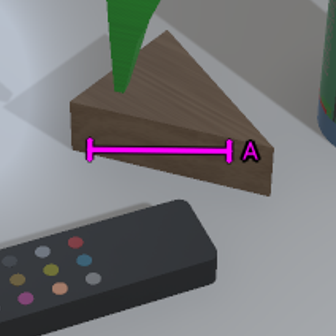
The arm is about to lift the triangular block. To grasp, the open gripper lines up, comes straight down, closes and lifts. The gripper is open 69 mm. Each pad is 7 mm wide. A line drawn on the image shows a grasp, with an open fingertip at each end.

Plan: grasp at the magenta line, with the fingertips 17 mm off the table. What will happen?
A finger hits the triangular block on the way in.
